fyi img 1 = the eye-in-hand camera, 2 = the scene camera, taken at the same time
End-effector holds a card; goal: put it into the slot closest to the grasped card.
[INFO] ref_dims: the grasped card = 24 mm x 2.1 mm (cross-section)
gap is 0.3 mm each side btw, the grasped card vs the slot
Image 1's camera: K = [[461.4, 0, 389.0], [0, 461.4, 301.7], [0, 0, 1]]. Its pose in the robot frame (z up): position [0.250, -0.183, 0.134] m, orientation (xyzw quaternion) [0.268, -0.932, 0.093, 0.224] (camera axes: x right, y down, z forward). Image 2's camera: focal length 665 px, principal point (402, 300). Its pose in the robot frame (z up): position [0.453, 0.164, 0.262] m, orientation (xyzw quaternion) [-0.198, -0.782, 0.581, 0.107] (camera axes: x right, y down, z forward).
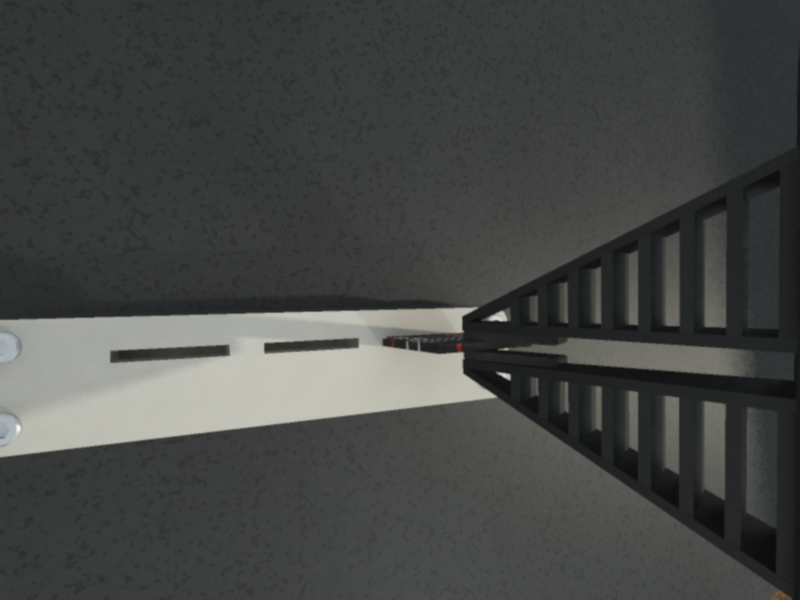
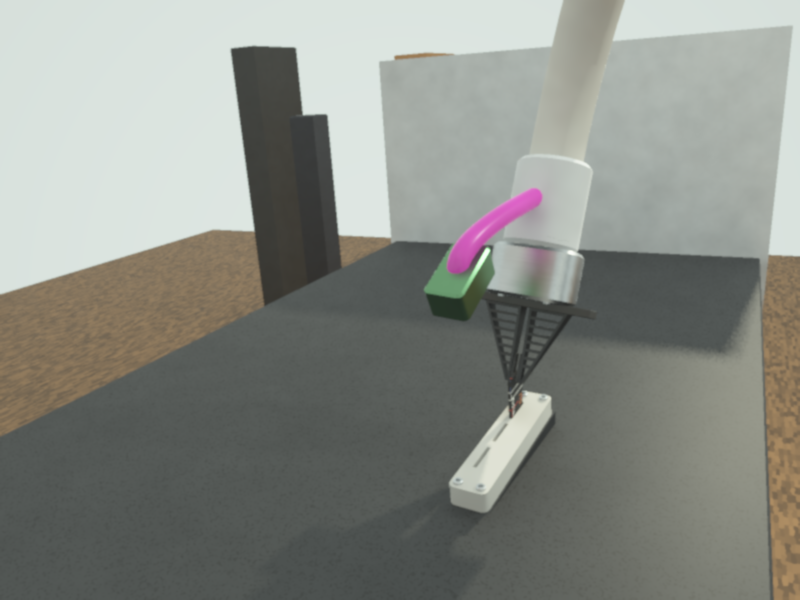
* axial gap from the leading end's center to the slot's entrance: 0.3 mm
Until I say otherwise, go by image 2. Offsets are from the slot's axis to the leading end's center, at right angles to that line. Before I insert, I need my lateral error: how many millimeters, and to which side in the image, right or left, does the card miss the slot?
0.7 mm, left
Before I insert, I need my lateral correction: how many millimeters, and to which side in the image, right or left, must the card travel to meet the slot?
0.7 mm, right
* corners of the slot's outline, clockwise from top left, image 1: (386, 336), (463, 332), (463, 341), (386, 346)
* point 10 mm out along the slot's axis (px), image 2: (516, 398)
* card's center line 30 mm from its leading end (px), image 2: (514, 376)
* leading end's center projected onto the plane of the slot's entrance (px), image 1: (421, 339)
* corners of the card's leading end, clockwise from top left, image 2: (520, 402), (522, 403), (511, 419), (508, 418)
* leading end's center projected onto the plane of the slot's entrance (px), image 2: (516, 411)
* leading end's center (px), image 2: (516, 410)
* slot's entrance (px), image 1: (426, 339)
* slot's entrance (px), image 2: (516, 409)
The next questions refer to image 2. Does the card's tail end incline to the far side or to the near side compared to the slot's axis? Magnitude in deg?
near side, 1°
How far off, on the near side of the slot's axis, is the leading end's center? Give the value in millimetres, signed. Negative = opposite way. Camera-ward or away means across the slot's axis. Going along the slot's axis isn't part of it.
1.5
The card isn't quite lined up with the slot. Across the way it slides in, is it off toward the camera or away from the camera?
toward
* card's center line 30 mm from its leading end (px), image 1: (482, 344)
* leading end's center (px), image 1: (421, 339)
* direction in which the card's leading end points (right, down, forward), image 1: [-0.39, 0.04, 0.92]
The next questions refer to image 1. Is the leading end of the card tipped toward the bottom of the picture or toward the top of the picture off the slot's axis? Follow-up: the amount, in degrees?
up, 1°
